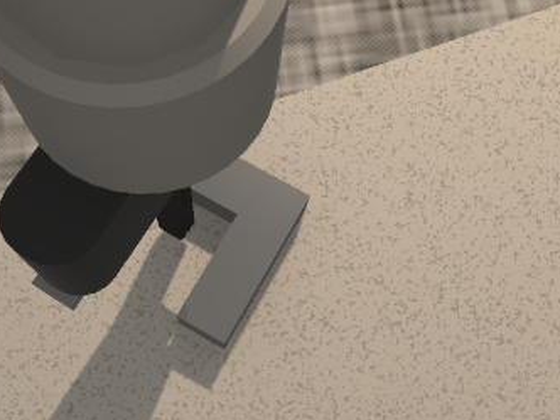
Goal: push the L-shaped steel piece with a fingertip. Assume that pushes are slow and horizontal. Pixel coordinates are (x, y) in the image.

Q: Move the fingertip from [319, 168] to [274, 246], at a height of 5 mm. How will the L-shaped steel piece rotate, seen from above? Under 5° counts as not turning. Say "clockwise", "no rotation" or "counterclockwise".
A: clockwise
